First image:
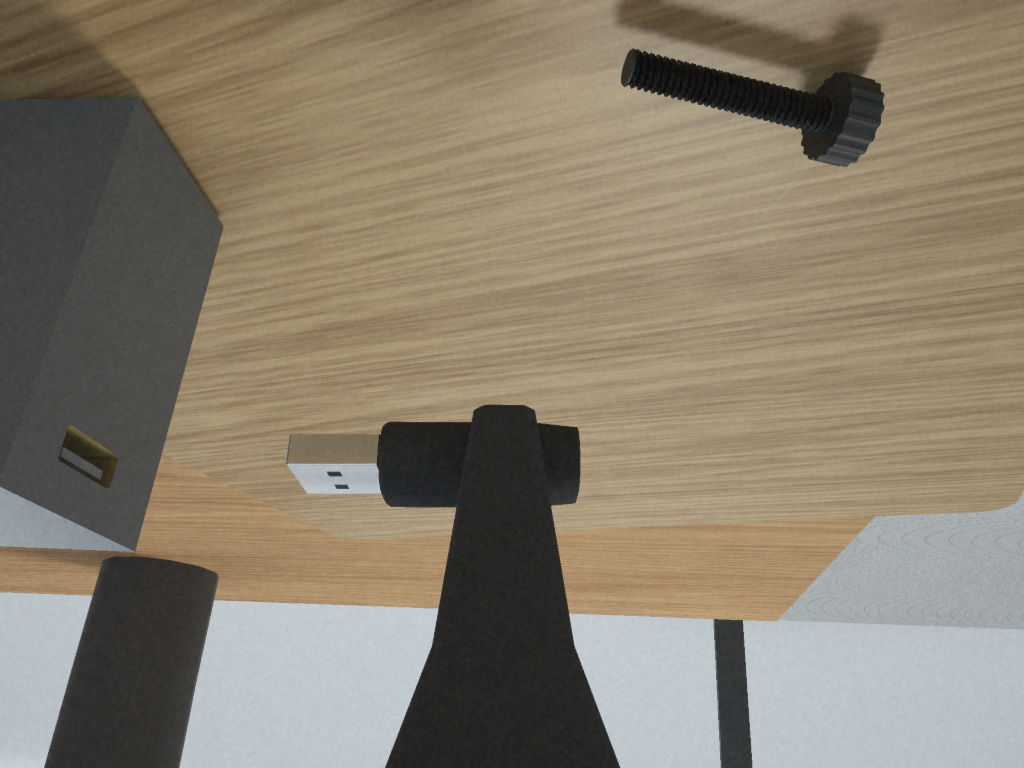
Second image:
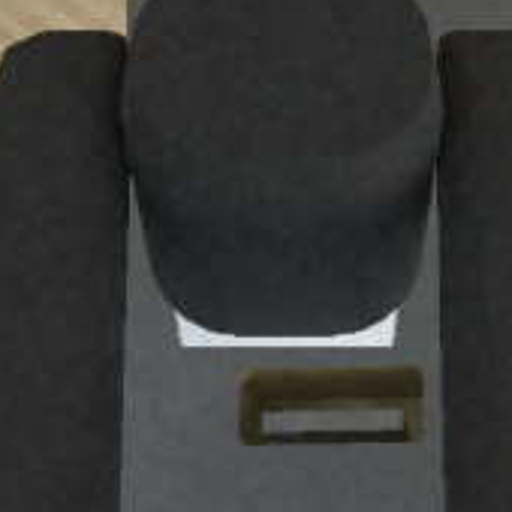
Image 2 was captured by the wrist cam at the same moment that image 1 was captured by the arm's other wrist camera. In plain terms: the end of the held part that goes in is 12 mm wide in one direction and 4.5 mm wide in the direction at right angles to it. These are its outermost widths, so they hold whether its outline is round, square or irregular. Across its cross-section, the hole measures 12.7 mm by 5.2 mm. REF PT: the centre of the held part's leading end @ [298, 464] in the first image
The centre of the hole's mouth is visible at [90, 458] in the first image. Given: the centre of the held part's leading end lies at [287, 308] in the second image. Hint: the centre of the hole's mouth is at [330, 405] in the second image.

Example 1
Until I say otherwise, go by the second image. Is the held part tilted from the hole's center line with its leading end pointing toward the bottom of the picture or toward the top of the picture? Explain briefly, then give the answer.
Leading end at [287, 308]
30 mm back along its center line: [282, 123]
If it were straight, that would be at [220, 163]
The difference has a component of 39.3 px toward the top of the picture
At about 21.51 px/mm, that's 39.3 / 21.51 = 1.8 mm
Its rear end leans asin(1.8 / 30) = 3° that way, so its leading end points toward the bottom of the picture
=> down
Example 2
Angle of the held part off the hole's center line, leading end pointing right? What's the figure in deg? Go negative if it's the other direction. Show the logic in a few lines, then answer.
Leading end at [287, 308]
30 mm back along its center line: [282, 123]
If it were straight, that would be at [220, 163]
The difference has a component of 61.2 px right
At about 22.16 px/mm, that's 61.2 / 22.16 = 2.8 mm
Its rear end leans asin(2.8 / 30) = 5° that way, so its leading end points left
=> -5
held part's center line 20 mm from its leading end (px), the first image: [444, 465]
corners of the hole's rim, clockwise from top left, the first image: [69, 423], [119, 457], [109, 490], [57, 459]
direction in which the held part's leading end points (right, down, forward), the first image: [-1.00, -0.01, -0.01]
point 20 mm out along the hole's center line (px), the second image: [303, 346]
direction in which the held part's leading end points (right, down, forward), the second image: [0.00, 0.44, 0.90]
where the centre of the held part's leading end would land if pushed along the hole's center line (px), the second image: [331, 404]
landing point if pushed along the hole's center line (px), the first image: [90, 458]
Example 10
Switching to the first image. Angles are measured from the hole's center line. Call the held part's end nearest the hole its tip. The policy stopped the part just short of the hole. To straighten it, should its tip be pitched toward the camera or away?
Its tip should be pitched away from the camera.
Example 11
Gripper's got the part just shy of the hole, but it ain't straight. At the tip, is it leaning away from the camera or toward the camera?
Toward
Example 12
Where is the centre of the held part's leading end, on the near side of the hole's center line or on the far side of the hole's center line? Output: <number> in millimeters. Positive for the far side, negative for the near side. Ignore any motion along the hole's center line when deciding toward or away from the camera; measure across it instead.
0.1
